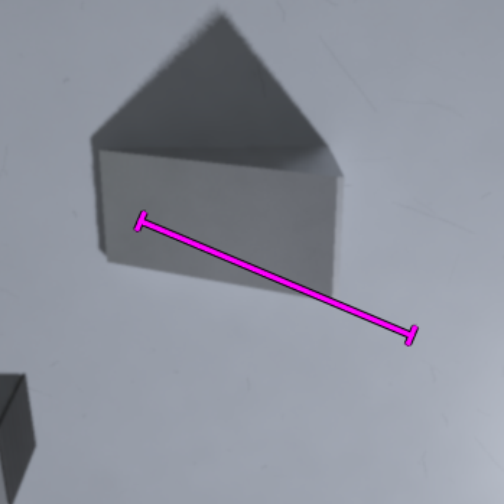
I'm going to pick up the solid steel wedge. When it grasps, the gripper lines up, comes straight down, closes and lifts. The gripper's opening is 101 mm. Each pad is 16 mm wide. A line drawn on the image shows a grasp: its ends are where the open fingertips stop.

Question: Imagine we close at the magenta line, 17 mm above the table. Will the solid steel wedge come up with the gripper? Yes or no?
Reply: No
